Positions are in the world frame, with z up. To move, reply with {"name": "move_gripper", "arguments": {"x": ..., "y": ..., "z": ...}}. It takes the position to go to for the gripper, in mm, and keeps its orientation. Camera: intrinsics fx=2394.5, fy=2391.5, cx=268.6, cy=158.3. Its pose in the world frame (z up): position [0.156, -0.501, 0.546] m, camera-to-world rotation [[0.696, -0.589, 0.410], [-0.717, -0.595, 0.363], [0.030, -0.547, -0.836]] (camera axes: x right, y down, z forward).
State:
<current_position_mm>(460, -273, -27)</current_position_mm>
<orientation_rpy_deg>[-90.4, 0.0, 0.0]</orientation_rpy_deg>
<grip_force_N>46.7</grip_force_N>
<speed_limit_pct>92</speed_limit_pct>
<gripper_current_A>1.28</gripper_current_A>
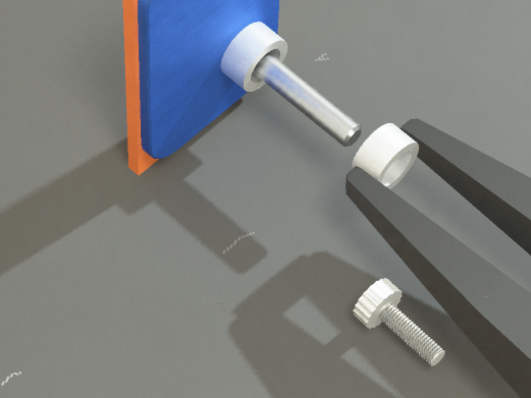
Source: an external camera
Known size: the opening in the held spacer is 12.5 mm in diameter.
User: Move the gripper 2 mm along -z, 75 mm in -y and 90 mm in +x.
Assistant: {"name": "move_gripper", "arguments": {"x": 550, "y": -348, "z": -29}}
